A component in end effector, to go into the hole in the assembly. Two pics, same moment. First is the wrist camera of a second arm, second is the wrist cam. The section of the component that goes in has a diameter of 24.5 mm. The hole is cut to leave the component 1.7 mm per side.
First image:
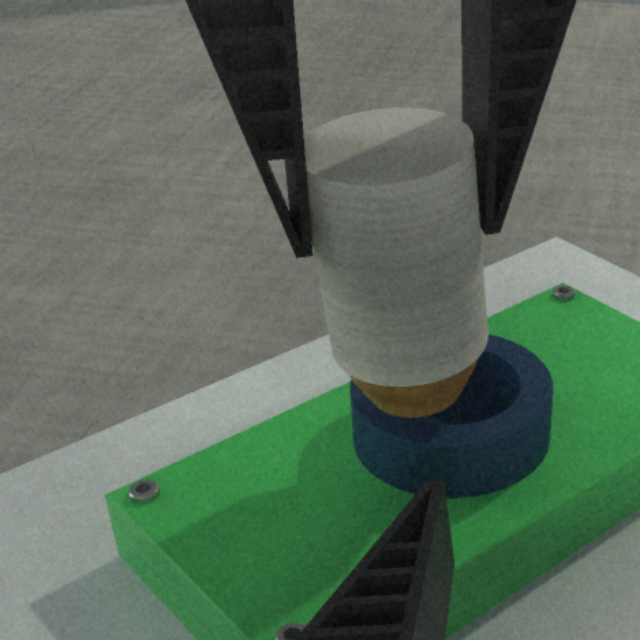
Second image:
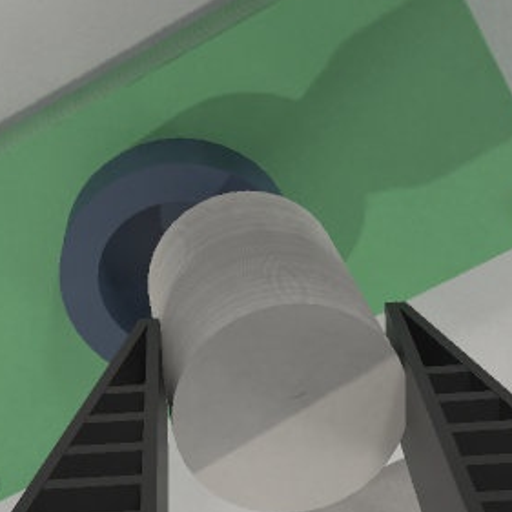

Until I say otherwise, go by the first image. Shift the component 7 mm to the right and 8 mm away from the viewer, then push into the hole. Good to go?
Not yet. Swing the component's back end 5° to the right and 3° away from the viewer, pivoting on its tip. Then make that move, and slide it straight in.
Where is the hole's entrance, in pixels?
x=451, y=383
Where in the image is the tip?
x=416, y=388
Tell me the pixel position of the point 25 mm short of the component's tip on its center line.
x=402, y=279
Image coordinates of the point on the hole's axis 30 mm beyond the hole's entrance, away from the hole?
x=451, y=251
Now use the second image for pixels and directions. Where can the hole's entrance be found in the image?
x=180, y=278
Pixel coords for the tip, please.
x=232, y=251
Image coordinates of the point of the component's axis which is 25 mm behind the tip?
x=256, y=318
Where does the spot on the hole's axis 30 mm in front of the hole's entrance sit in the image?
x=182, y=367
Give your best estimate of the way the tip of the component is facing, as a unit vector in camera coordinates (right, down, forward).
[-0.05, -0.34, 0.94]
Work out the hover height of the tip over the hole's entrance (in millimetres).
5
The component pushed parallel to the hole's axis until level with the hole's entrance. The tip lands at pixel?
x=231, y=239
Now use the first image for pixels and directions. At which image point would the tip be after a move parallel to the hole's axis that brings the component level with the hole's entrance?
x=416, y=408
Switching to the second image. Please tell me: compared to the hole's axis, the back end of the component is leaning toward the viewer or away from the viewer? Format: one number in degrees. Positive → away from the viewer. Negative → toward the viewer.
-1
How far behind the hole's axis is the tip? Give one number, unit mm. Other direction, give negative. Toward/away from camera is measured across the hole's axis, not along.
-6
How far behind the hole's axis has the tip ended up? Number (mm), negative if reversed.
-6
